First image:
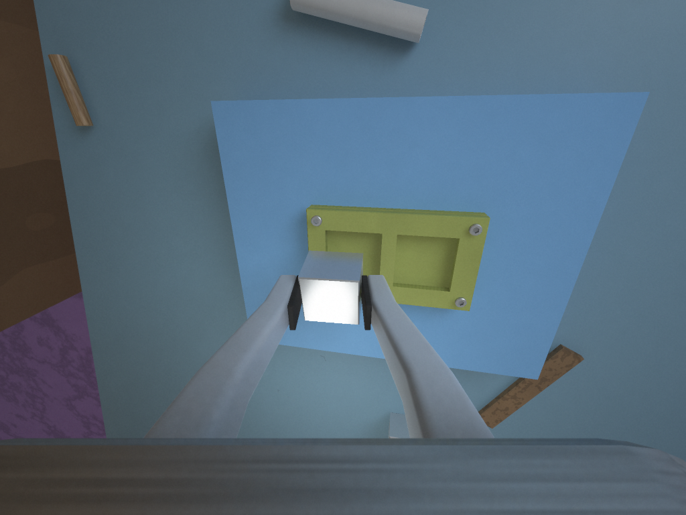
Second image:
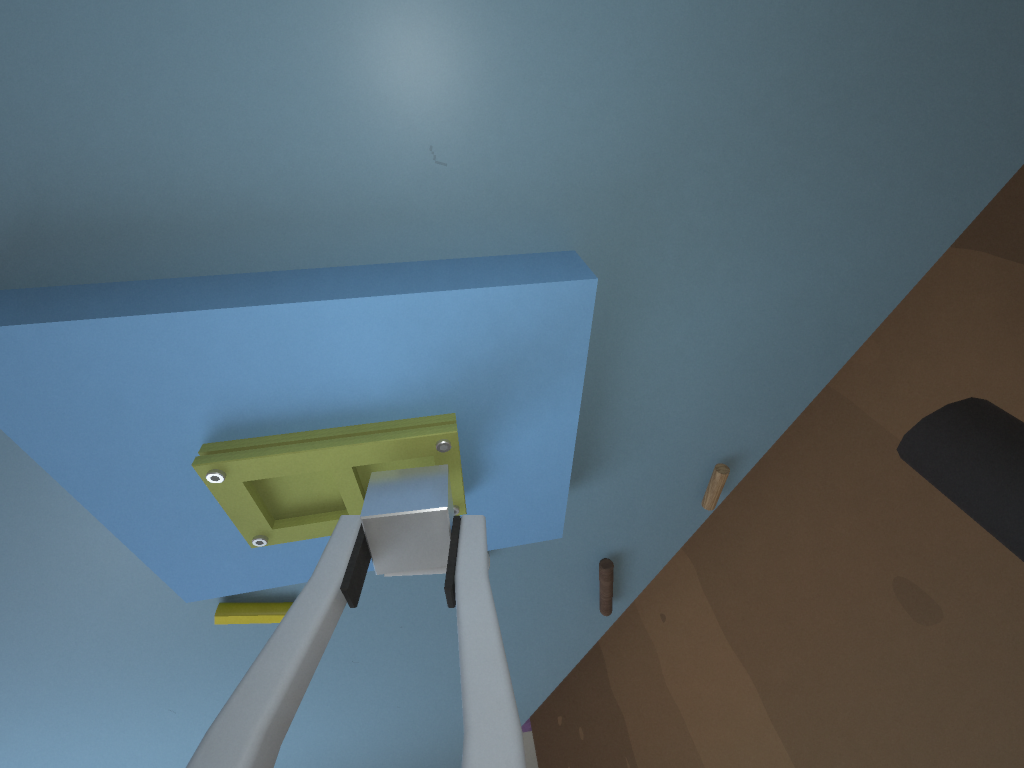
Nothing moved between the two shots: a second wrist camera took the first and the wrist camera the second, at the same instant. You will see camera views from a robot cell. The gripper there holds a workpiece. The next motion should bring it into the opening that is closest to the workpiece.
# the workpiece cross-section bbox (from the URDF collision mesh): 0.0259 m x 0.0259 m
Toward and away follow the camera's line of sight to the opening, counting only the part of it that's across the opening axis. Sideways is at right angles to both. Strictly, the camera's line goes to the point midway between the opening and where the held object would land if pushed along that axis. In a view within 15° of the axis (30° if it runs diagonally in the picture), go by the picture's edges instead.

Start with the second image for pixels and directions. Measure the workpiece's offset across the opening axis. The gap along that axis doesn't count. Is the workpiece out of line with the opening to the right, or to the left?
right

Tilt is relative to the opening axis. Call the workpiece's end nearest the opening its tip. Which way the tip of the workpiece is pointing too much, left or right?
It points too much to the right.

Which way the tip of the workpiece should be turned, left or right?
It should be turned to the left.

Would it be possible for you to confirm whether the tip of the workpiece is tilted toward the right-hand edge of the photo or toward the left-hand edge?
It is tilted toward the right-hand edge.

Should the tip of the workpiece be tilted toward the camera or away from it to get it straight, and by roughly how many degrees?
Toward the camera, 10°

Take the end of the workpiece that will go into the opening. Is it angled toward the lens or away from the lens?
Away from the lens

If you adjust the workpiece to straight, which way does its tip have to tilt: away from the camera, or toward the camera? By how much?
Toward the camera, 10 degrees

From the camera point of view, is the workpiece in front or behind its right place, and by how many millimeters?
In front, 5.6 mm

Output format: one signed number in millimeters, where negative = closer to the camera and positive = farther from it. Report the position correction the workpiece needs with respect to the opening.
5.6
